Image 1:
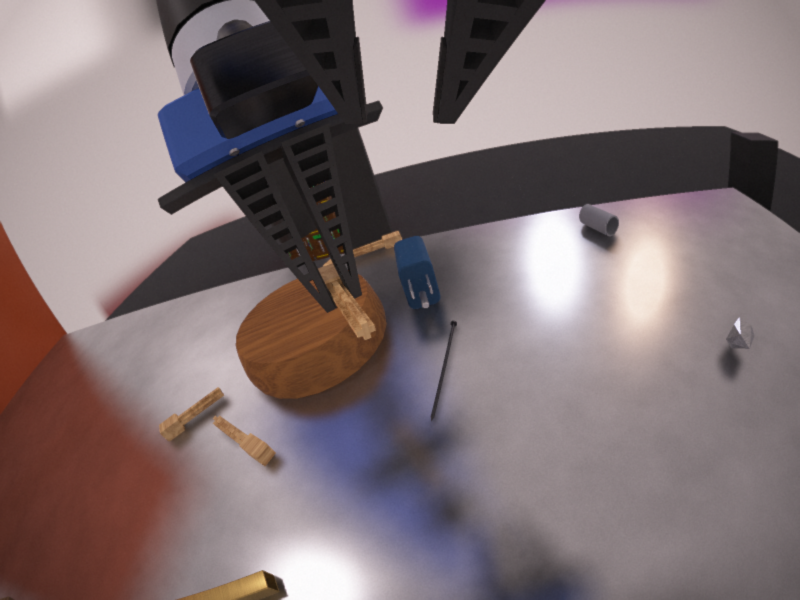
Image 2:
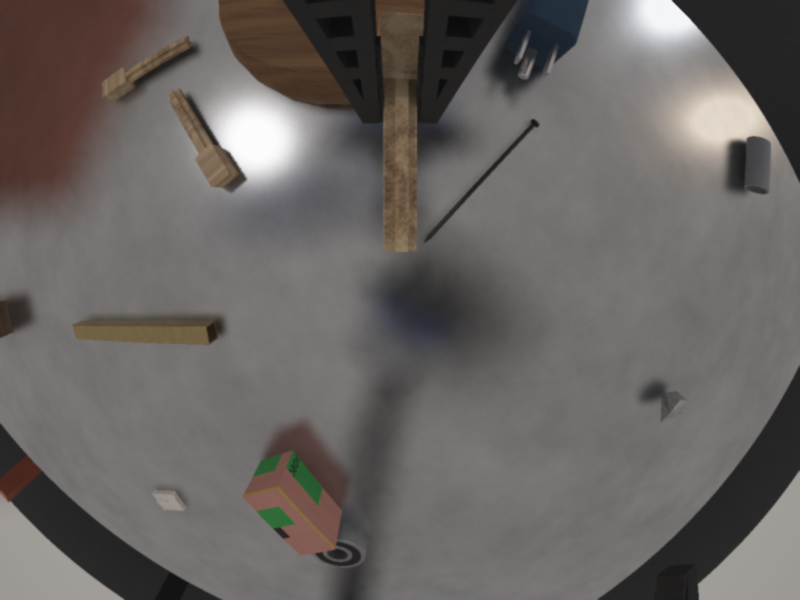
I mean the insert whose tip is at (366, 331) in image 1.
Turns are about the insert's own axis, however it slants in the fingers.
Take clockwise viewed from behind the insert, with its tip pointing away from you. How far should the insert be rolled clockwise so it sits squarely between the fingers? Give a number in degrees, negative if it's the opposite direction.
8
